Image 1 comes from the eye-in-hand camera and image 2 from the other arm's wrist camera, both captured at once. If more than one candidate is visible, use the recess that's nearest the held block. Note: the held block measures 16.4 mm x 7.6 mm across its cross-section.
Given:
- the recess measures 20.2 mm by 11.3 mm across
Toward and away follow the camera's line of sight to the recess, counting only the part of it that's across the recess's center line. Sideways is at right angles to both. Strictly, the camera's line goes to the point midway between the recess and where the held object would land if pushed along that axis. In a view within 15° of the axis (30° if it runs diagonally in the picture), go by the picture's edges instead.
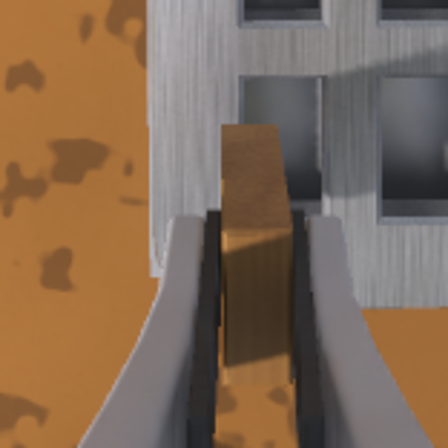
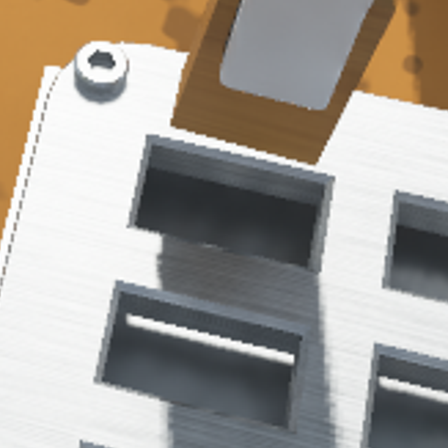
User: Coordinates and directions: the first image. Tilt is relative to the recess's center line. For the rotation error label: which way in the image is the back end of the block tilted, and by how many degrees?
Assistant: Right, 2°
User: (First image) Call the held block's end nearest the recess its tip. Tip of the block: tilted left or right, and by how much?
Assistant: Left by 2°
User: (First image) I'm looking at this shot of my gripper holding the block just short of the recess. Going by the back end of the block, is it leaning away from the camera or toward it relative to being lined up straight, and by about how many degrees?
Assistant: Toward the camera, 4°
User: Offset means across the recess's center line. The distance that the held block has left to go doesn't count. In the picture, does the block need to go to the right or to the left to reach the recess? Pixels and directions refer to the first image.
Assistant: It needs to go to the right.
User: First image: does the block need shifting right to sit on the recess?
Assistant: yes
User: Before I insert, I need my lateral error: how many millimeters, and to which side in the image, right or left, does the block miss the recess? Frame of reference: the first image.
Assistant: 5 mm, left
